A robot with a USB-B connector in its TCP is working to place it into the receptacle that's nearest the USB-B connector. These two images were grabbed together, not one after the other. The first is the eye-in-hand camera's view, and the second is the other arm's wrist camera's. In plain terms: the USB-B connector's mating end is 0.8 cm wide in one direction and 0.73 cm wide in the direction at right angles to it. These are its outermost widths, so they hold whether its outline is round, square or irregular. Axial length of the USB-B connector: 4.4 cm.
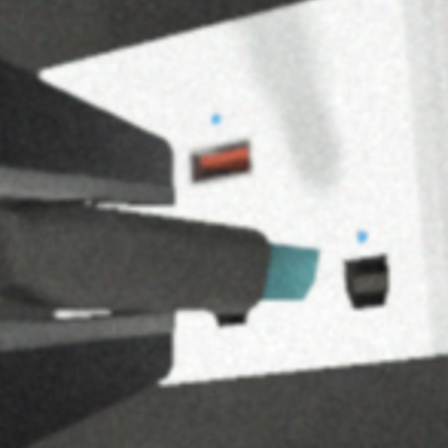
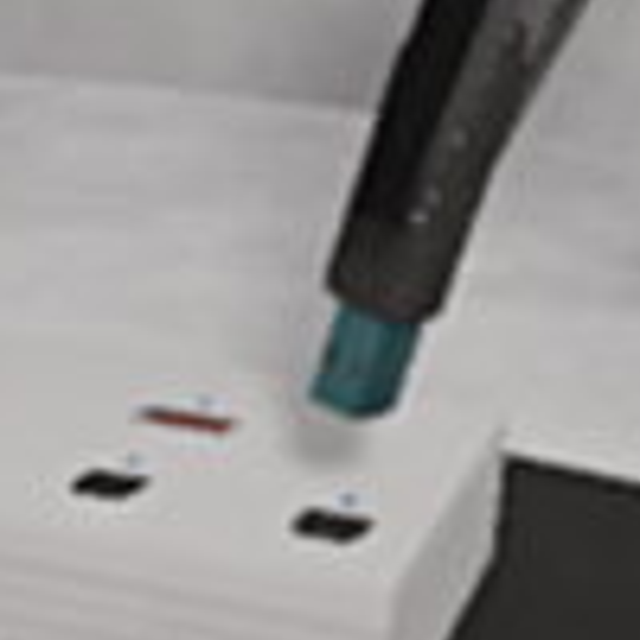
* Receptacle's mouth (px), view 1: (367, 282)
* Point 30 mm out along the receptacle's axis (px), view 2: (348, 260)
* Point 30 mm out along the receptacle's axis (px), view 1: (173, 283)
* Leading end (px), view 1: (290, 271)
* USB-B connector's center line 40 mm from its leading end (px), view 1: (14, 250)
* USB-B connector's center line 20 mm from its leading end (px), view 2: (405, 231)
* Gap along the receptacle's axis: 14 mm
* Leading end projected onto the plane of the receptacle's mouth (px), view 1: (368, 272)
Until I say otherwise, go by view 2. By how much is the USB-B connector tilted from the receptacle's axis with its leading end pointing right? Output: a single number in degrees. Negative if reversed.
-13
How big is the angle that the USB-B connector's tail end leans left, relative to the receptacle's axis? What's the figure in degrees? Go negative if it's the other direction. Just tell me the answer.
-13
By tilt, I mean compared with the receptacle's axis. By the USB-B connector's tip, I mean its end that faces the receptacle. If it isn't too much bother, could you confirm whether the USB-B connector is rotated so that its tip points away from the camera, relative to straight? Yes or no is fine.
Yes
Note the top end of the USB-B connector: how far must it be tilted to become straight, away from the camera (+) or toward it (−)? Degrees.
3°
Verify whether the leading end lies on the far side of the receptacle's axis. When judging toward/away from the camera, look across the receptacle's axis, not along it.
Yes
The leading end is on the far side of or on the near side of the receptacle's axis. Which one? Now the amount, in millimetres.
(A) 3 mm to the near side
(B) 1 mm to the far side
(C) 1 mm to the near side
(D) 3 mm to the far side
B
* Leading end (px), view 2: (347, 403)
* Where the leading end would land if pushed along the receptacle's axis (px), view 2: (339, 521)
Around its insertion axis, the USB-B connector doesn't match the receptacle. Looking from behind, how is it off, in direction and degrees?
Clockwise by 14°
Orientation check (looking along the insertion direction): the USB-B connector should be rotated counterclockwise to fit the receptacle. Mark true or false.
True
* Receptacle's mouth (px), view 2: (330, 526)
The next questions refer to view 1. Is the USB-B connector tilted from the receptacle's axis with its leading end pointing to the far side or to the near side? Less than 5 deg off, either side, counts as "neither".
Far side
